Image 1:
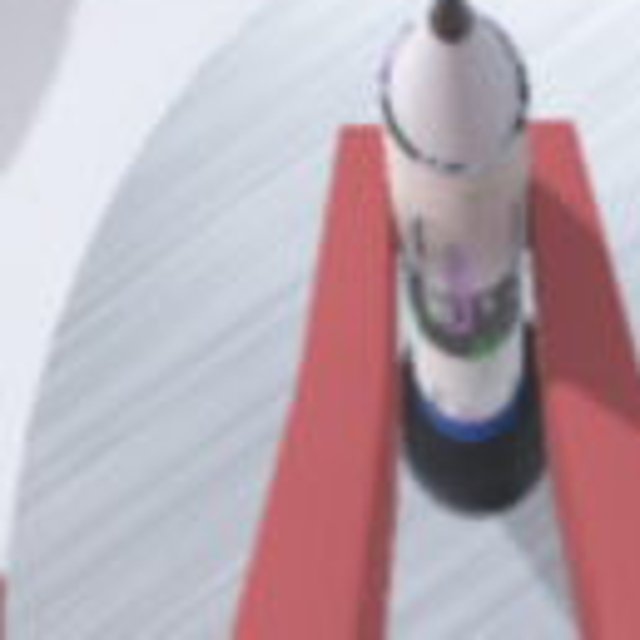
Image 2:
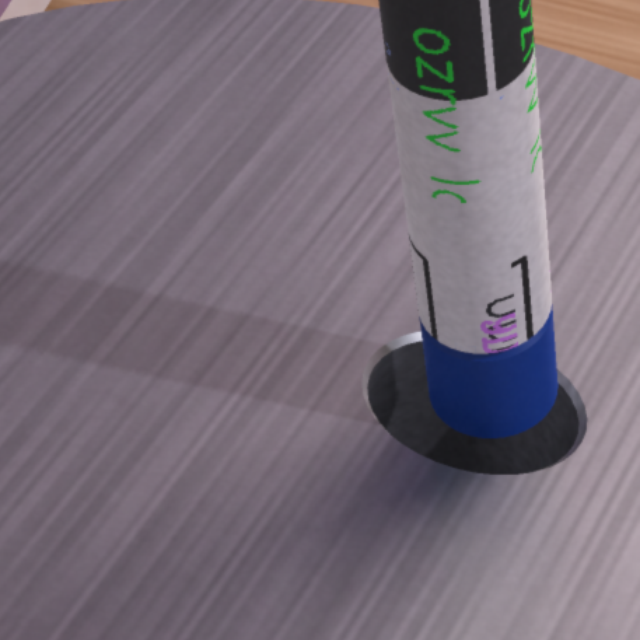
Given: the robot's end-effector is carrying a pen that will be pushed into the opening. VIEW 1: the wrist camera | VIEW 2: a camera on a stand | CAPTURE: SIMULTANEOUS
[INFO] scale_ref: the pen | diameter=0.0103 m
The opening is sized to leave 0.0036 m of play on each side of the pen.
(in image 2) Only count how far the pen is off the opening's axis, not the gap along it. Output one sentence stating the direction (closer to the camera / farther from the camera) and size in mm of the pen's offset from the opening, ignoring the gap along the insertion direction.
The pen is 0.9 mm closer to the camera.
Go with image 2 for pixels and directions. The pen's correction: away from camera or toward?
Away from the camera.
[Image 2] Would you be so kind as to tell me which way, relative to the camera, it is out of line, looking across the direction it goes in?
Toward the camera
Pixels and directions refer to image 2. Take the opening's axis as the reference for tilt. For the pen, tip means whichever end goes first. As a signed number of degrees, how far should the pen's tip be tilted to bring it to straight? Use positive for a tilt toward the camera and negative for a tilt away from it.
+17°
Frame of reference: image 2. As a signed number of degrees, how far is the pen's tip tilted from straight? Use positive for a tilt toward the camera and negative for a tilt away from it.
-17°
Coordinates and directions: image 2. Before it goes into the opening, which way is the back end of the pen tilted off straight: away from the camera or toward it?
The back end is tilted 17° toward the camera.
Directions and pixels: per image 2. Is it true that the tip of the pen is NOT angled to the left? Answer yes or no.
yes
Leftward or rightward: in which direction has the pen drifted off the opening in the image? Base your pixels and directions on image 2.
Rightward
